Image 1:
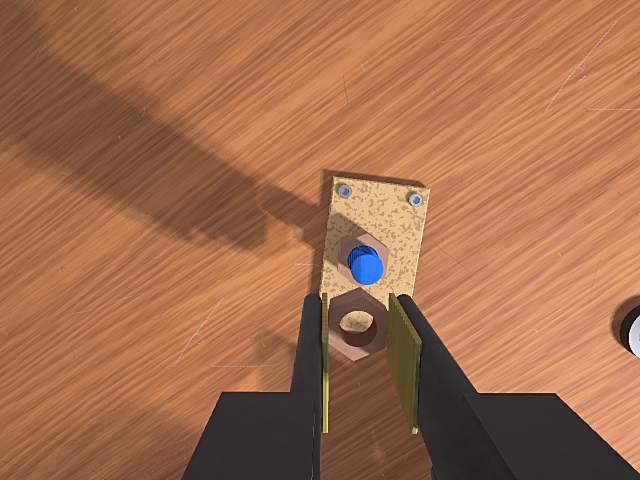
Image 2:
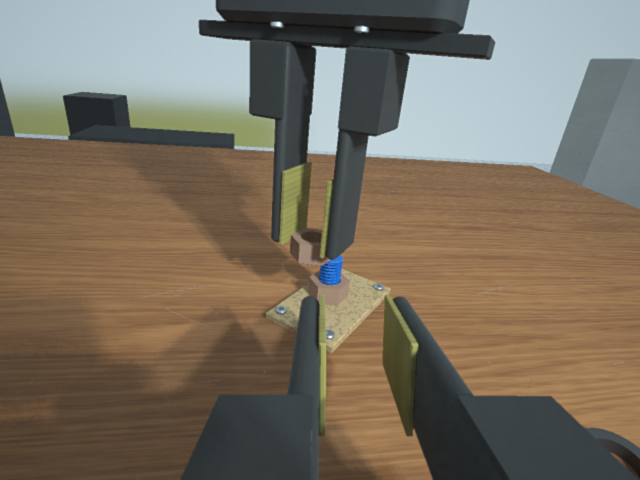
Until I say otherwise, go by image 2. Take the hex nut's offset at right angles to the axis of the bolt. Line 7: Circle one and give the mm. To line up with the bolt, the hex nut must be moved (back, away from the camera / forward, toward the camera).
Back, away from the camera, 12 mm

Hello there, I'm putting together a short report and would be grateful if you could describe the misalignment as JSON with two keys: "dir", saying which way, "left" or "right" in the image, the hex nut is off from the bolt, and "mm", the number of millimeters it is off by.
{"dir": "left", "mm": 10}

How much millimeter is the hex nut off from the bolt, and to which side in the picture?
10 mm to the left
